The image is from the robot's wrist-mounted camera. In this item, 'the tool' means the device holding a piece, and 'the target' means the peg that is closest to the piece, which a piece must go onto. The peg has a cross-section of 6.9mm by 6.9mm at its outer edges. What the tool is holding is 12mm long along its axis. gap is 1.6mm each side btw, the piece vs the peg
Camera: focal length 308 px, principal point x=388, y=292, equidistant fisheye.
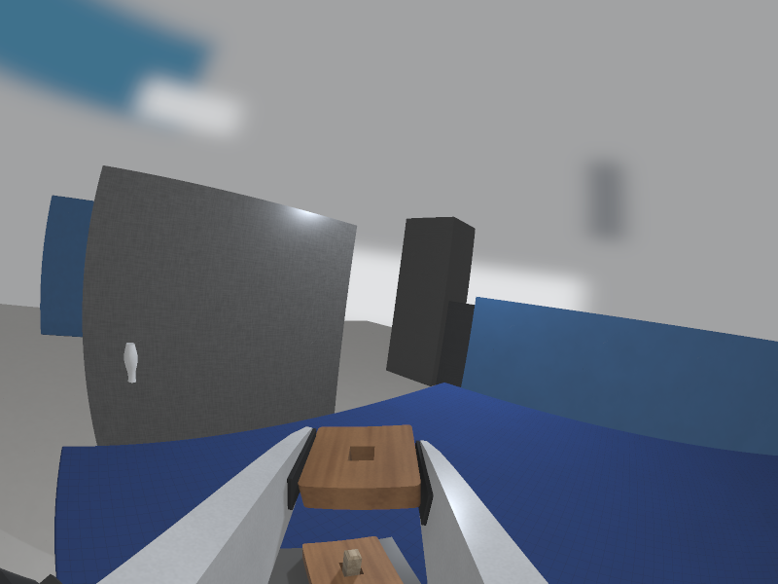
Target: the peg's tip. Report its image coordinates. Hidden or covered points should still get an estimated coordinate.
x=353, y=552
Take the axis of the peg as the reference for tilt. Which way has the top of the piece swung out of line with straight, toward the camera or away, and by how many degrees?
Toward the camera, 4.5°
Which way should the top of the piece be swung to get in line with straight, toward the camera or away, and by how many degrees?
Away from the camera, 4.5°
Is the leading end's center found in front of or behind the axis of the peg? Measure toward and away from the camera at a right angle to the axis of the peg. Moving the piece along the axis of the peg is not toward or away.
behind
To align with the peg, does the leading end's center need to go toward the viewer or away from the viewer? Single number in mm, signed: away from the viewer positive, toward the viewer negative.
-3.7
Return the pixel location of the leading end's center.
x=364, y=474
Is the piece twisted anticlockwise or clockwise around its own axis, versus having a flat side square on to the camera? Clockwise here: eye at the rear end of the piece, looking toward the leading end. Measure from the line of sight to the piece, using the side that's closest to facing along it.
clockwise
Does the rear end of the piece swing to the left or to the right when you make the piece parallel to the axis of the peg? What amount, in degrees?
10.3° right
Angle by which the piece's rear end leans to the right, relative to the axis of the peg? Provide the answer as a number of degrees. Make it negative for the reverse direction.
-10.3
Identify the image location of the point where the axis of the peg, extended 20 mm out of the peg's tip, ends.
x=356, y=527
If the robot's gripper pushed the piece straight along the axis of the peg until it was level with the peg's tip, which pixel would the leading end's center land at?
x=354, y=547
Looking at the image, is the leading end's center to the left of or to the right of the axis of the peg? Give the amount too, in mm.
0.2 mm right
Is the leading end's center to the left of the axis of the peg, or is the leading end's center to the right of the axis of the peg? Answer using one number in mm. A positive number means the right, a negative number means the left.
0.2
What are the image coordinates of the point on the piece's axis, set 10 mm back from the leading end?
x=361, y=456
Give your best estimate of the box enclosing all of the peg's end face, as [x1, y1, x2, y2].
[347, 549, 358, 556]
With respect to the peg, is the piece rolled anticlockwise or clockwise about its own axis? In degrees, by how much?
21.1° clockwise
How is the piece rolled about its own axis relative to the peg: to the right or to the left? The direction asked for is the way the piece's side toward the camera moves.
left
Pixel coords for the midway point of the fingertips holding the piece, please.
x=364, y=448
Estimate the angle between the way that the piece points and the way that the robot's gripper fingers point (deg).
83.9
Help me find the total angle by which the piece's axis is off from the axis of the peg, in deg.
11.3
